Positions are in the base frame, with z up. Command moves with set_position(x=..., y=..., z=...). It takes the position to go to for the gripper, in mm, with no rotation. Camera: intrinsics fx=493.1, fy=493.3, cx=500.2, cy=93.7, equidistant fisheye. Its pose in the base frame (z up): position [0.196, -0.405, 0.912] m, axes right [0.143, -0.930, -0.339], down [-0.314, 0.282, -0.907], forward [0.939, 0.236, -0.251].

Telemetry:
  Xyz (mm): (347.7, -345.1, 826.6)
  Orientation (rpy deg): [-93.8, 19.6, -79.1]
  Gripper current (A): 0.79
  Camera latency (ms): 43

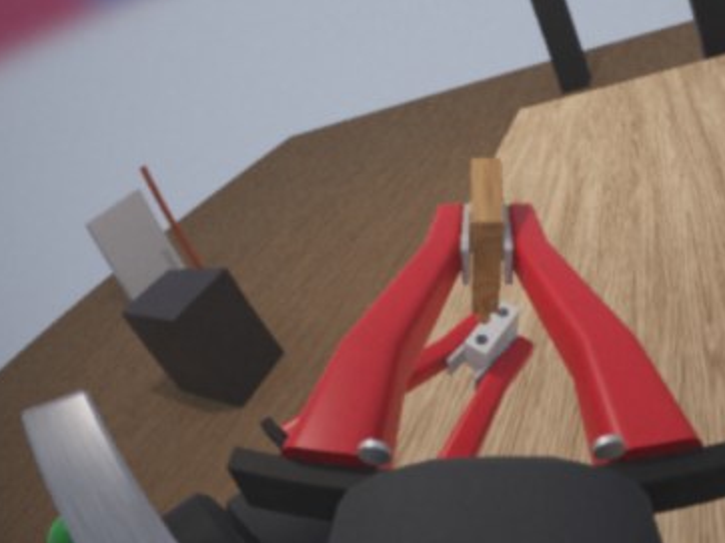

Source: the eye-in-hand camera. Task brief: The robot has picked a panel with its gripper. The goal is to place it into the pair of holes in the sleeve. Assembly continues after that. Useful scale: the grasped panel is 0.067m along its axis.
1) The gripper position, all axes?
(347.7, -345.1, 826.6)
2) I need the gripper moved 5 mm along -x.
set_position(x=342.7, y=-345.1, z=826.6)
